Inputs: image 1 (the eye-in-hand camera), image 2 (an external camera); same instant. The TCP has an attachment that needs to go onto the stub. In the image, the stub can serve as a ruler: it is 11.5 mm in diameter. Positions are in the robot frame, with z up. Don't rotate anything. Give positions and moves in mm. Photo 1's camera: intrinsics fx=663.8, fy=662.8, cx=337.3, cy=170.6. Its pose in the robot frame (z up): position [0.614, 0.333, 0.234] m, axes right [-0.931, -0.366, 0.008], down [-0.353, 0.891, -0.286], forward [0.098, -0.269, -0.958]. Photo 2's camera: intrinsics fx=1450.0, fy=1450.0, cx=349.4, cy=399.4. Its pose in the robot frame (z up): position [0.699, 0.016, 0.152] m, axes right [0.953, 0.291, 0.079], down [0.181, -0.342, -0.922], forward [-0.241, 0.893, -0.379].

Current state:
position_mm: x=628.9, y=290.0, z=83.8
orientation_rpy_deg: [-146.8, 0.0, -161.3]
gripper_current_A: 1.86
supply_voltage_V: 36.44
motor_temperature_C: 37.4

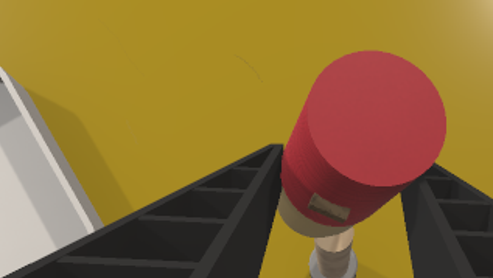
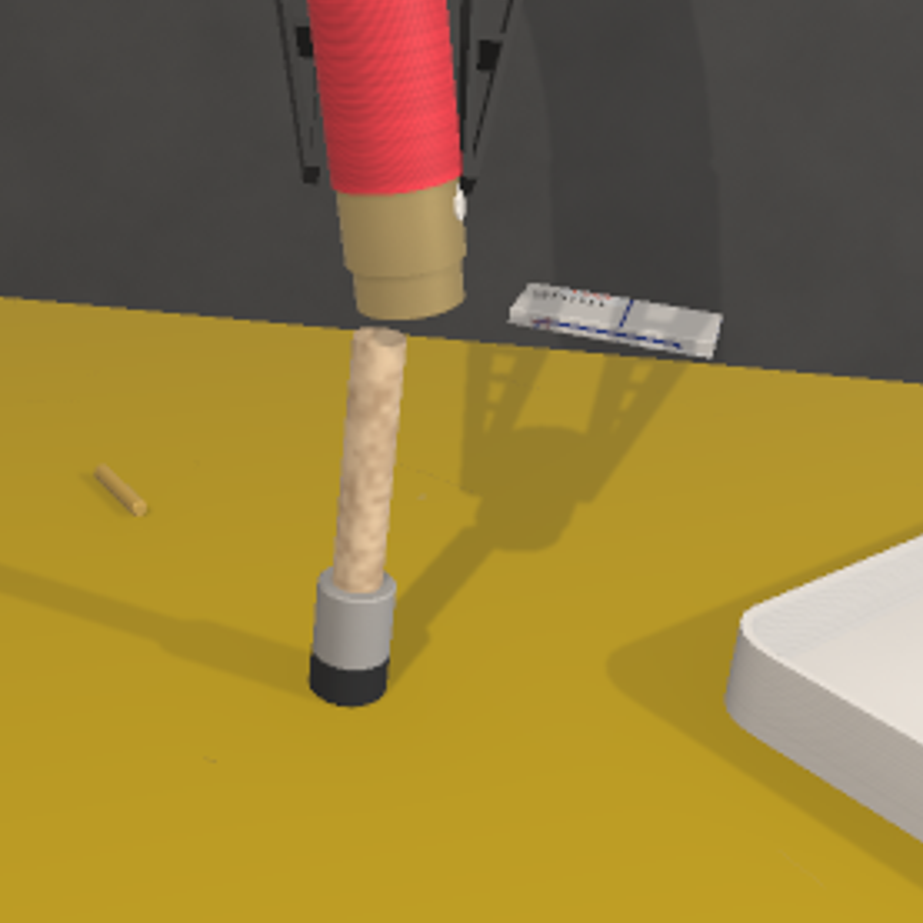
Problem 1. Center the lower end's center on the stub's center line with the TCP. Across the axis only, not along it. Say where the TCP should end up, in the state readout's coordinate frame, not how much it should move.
x=621.7, y=295.1, z=83.8
